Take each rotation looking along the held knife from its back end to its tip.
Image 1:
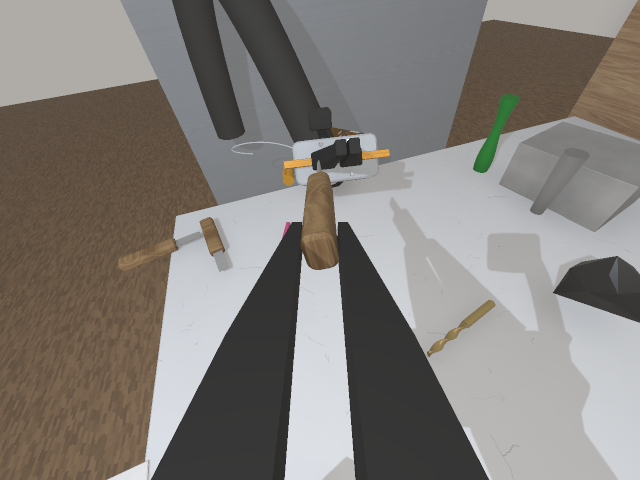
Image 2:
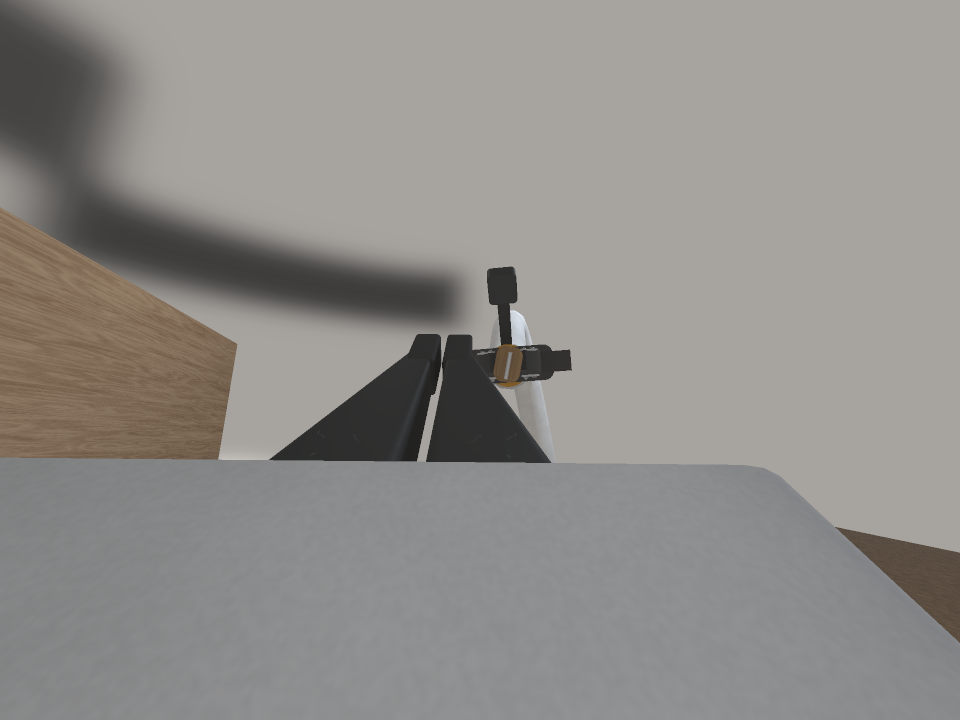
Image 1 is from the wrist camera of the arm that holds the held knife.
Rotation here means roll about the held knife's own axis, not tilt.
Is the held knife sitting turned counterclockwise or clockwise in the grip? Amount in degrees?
Counterclockwise, 15°
